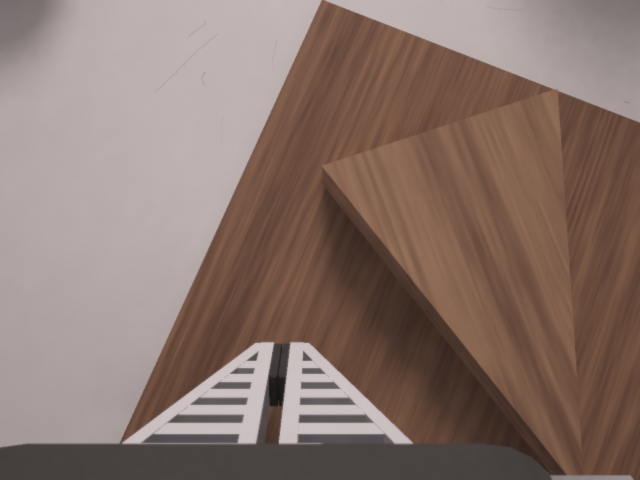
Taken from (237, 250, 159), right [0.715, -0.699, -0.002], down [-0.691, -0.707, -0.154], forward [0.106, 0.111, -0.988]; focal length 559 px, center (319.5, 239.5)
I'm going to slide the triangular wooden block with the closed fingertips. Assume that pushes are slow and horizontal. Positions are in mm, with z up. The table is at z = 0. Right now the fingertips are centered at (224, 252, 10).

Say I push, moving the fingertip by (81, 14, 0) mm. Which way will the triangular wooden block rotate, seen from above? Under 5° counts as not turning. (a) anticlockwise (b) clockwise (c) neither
b

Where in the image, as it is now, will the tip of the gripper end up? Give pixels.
(459, 114)
